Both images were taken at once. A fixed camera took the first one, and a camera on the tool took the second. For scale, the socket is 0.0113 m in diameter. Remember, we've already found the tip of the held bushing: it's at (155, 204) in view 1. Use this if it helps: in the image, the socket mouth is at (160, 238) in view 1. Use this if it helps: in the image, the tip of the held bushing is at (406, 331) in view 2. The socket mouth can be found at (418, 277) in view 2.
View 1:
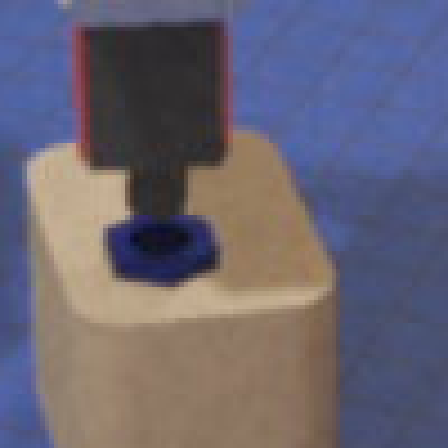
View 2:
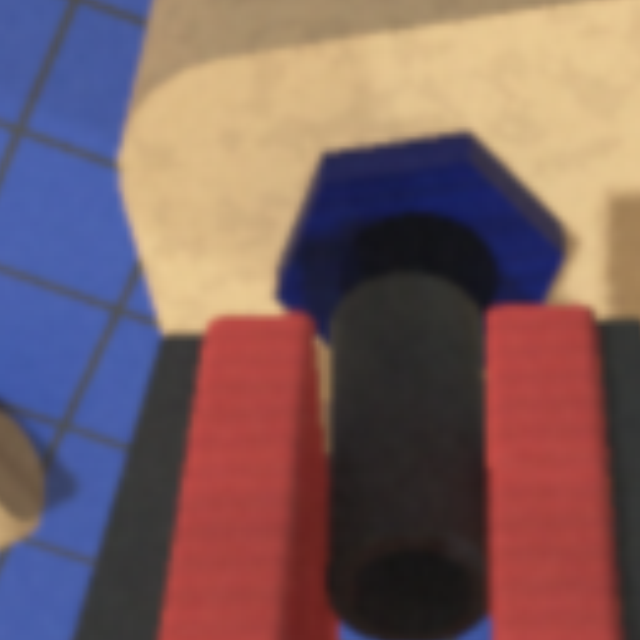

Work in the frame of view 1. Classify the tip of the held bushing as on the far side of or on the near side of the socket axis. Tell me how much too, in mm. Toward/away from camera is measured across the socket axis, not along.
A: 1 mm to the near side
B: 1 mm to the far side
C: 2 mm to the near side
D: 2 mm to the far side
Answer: A
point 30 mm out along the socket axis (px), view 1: (155, 79)
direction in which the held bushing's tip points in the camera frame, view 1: [-0.04, 0.95, 0.32]
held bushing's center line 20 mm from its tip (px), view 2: (411, 558)
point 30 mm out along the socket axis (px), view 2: (411, 581)
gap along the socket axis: 7 mm
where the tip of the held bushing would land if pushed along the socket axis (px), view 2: (408, 270)
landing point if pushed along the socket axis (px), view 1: (156, 240)

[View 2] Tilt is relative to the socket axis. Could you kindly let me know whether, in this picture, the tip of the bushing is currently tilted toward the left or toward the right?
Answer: The tip is tilted toward the left.

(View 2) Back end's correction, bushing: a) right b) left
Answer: b
